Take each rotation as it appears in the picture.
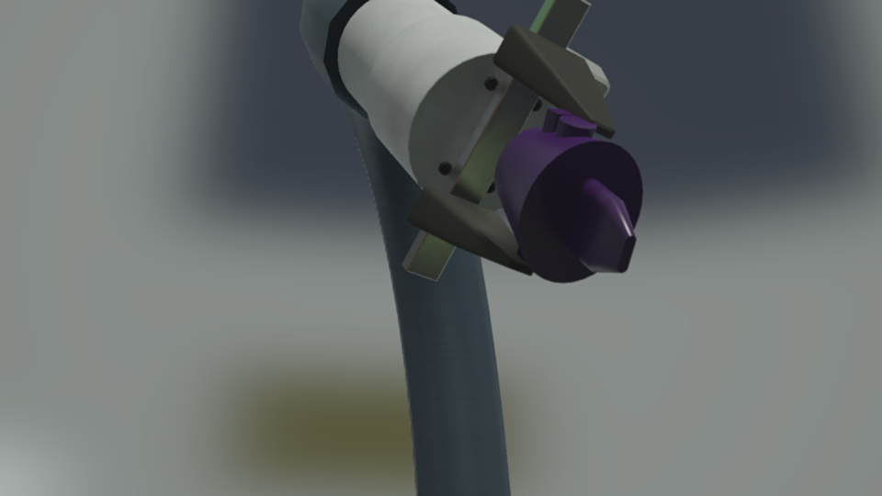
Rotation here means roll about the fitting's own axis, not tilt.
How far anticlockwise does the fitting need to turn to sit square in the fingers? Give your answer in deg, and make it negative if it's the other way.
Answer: -18
